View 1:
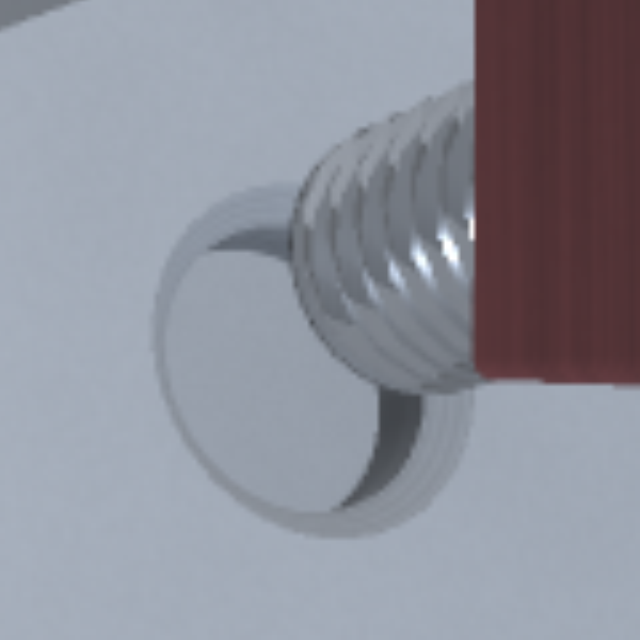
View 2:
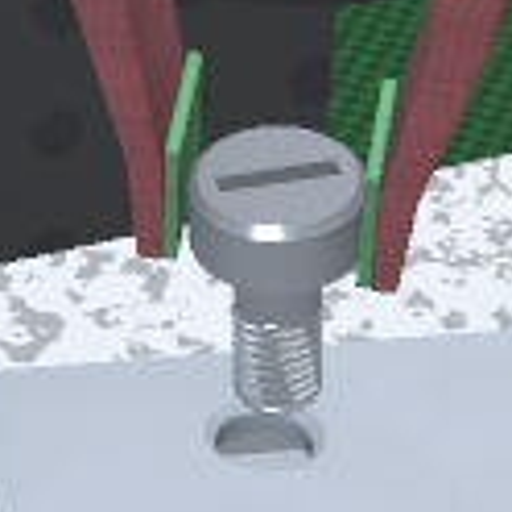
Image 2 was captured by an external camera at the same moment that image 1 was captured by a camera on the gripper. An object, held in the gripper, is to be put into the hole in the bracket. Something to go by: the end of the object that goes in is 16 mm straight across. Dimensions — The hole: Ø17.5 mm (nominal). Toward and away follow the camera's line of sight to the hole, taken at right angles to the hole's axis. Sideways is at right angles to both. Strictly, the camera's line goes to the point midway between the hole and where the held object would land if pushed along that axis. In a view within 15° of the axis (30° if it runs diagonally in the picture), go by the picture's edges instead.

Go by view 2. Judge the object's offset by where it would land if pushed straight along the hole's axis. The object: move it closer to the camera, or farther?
Closer

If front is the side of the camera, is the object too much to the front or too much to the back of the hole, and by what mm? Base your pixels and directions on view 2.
Too much to the back, 3.3 mm.

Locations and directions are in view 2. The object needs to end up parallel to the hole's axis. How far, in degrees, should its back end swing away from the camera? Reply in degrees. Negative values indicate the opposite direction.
5.8

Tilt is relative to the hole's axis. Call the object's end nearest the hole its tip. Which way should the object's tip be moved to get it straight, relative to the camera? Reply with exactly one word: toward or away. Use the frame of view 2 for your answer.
toward

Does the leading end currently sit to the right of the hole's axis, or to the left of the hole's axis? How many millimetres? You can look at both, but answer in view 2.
right, 1.6 mm

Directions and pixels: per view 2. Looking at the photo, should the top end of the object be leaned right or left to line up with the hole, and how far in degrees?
Right, 3.1°

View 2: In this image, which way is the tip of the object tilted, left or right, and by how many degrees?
Right, 3.1 degrees
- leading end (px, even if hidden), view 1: [407, 261]
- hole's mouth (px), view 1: [316, 358]
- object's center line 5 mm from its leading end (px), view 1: [459, 243]
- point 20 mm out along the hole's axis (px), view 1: [533, 258]
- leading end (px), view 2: [277, 386]
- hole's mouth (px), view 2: [264, 434]
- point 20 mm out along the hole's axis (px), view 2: [271, 342]
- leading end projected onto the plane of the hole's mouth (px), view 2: [274, 423]
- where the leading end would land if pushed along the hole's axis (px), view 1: [326, 301]

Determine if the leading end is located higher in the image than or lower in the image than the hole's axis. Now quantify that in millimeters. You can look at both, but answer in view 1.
higher, 2.8 mm

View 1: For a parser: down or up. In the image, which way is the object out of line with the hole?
up
